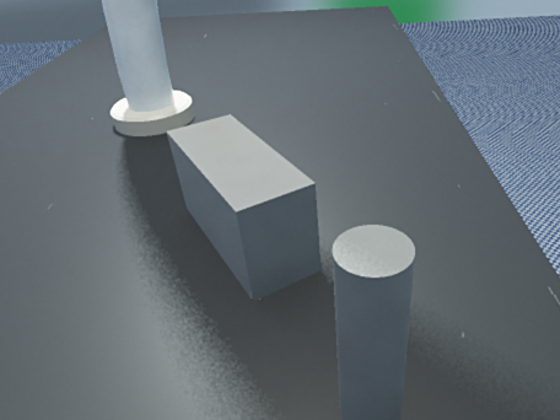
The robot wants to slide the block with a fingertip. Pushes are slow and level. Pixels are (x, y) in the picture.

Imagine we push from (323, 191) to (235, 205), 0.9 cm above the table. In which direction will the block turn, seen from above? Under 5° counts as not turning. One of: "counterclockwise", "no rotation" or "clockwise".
counterclockwise
